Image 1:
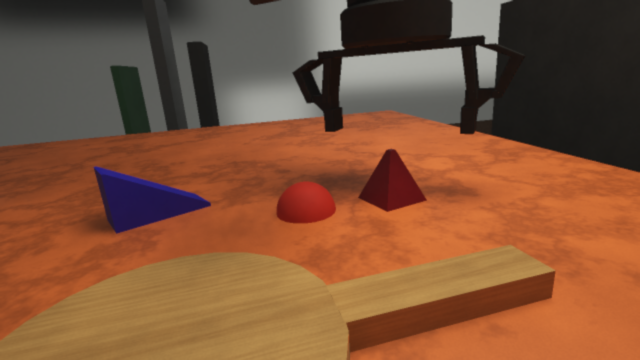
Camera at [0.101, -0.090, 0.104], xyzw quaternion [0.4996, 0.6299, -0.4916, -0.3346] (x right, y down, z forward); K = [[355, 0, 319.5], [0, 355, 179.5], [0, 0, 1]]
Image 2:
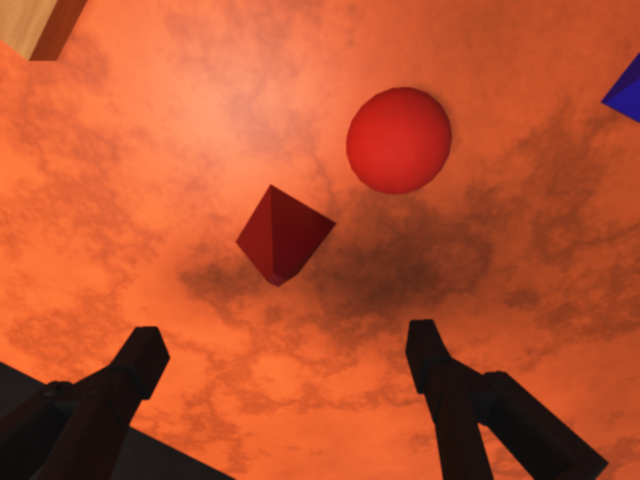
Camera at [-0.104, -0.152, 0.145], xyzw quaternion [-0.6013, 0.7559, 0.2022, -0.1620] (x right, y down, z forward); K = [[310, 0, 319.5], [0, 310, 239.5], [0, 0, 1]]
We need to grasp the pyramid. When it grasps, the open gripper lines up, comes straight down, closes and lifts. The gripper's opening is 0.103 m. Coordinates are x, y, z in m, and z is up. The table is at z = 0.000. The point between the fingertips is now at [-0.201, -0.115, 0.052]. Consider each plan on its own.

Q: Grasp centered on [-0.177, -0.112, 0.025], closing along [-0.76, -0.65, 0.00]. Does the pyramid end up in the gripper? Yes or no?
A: Yes

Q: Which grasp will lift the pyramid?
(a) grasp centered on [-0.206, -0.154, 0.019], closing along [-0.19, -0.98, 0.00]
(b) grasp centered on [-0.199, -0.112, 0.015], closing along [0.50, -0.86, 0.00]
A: (b)

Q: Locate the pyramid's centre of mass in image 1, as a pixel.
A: [391, 185]

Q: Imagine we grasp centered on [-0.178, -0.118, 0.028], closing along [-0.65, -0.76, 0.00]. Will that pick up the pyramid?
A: Yes.

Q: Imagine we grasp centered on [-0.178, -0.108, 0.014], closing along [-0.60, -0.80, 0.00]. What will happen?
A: It's held firmly, and lifts cleanly.

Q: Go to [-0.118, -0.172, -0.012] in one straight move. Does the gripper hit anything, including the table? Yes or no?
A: Yes

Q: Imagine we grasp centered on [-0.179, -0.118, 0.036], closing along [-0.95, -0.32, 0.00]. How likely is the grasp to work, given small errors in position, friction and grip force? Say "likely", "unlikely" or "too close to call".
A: too close to call

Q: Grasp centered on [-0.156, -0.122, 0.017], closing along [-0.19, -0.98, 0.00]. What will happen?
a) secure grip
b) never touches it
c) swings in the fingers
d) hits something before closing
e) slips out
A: d

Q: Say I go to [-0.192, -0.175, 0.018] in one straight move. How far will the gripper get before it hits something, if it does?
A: About 0.047 m

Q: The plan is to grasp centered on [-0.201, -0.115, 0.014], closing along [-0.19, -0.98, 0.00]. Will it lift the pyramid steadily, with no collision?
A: No

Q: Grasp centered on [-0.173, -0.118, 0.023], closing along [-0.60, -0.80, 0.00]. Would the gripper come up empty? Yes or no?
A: No

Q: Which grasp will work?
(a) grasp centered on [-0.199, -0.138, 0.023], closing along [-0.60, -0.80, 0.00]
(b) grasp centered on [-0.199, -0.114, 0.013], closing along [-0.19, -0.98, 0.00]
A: (a)
